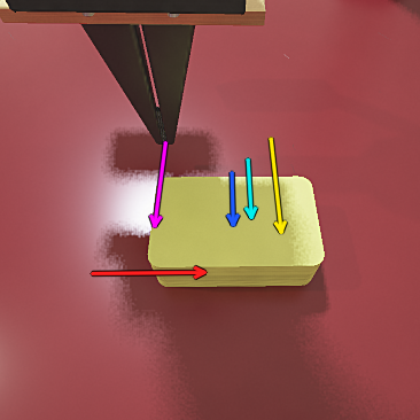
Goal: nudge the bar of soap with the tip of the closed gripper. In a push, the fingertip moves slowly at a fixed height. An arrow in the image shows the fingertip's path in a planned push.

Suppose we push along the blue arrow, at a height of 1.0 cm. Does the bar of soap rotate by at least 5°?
No.
